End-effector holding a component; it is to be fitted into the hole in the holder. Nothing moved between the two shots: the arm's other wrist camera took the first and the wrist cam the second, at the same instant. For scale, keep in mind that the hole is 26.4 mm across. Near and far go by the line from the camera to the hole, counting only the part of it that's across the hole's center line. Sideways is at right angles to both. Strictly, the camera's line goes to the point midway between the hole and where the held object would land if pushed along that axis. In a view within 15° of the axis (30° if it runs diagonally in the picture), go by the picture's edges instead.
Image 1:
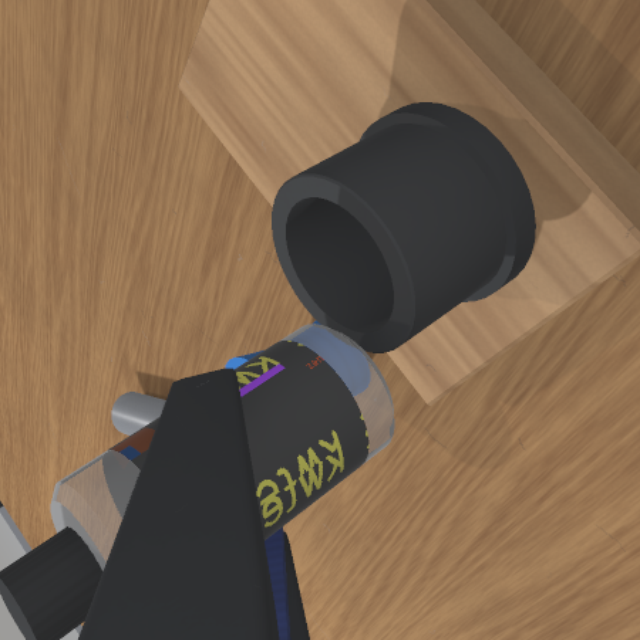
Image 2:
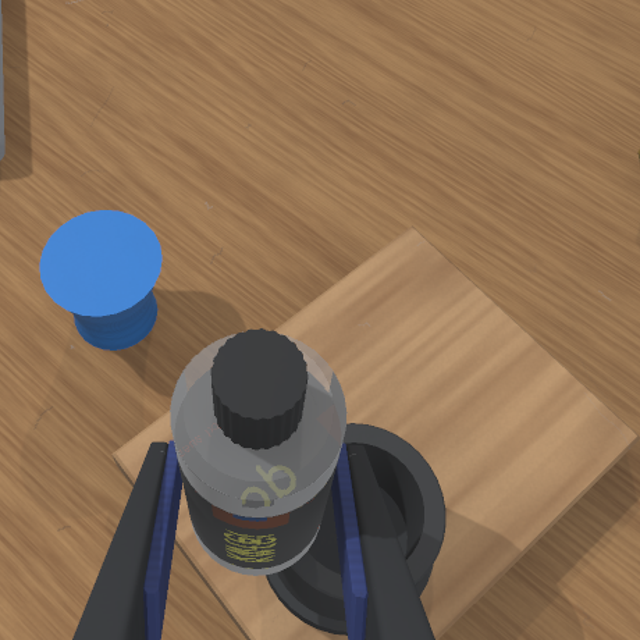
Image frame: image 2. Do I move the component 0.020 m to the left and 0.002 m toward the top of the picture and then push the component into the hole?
Not yet. That move goes the wrong way. Move the component 0.020 m to the right and 0.002 m toward the top of the picture. Then slide it straight in.
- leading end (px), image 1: [348, 381]
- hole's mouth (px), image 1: [336, 266]
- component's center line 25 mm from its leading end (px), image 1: [241, 456]
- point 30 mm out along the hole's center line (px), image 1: [203, 348]
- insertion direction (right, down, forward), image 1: [0.77, -0.41, 0.50]
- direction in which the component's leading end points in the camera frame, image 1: [0.77, -0.40, 0.49]
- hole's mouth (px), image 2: [357, 507]
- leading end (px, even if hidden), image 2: [255, 508]
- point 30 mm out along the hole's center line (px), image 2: [375, 462]
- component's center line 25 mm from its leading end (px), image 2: [256, 469]
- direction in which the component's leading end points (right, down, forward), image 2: [0.00, 0.54, 0.84]
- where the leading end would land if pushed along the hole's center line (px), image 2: [255, 515]
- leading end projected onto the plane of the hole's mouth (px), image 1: [369, 366]
